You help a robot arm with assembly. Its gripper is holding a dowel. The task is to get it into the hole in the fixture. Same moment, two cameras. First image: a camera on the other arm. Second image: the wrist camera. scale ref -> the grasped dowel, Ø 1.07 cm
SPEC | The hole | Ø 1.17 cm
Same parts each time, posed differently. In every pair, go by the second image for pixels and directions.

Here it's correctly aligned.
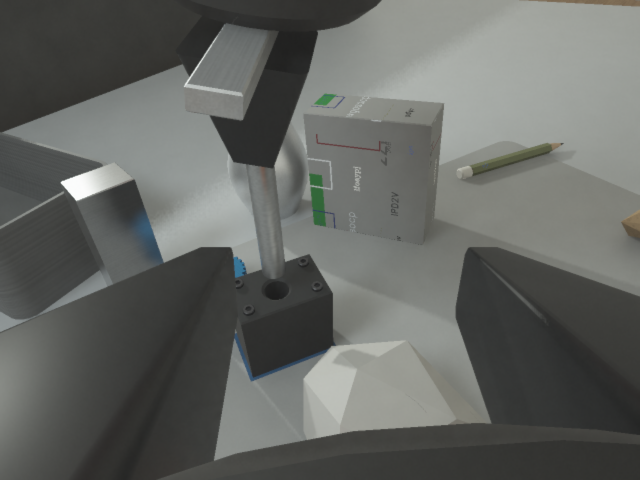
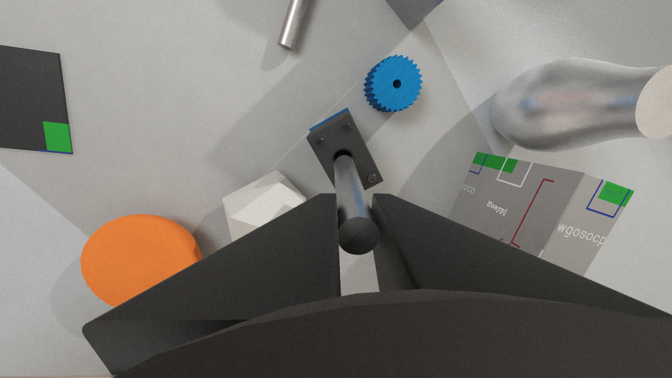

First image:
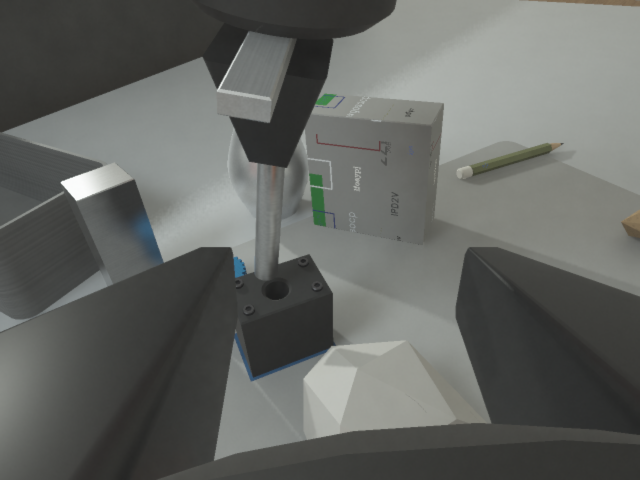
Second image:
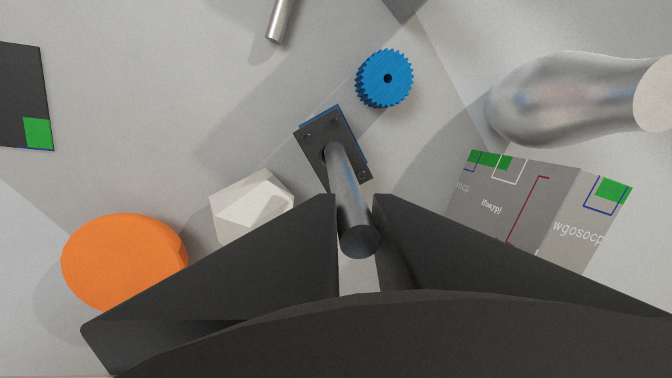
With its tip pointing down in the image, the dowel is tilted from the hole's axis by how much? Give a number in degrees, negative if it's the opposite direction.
-7
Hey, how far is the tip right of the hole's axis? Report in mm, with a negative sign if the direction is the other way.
1.6
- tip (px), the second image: (334, 151)
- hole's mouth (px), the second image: (331, 156)
